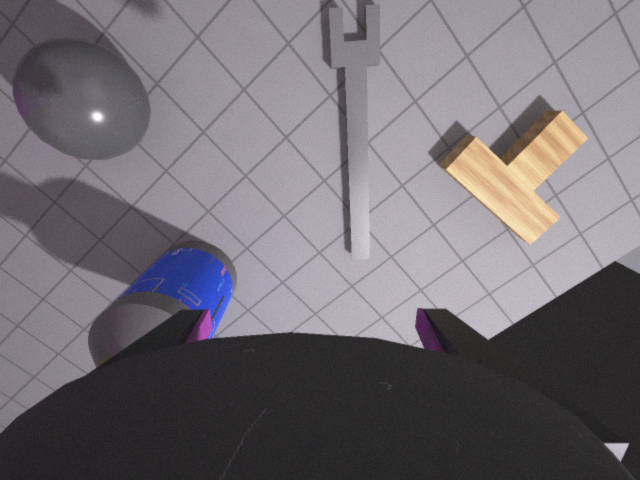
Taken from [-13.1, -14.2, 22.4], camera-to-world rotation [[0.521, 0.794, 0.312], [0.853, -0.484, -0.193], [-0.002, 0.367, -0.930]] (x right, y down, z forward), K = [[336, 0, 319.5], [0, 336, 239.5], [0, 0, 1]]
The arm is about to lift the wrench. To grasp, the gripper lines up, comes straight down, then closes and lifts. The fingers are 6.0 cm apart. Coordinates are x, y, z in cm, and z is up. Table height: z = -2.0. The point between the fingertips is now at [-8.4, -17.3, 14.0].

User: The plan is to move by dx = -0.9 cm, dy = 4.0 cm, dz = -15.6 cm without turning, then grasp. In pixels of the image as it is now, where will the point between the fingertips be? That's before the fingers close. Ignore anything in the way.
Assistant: [359, 151]

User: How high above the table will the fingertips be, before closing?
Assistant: 0.4 cm

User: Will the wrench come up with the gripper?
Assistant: Yes.

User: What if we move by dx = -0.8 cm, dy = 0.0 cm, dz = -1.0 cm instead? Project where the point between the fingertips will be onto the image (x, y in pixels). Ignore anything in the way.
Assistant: [300, 280]

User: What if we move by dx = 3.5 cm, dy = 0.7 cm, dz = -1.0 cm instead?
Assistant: [382, 366]

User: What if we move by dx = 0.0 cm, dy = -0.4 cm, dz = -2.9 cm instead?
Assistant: [304, 277]

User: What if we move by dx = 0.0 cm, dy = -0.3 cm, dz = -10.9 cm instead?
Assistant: [313, 213]
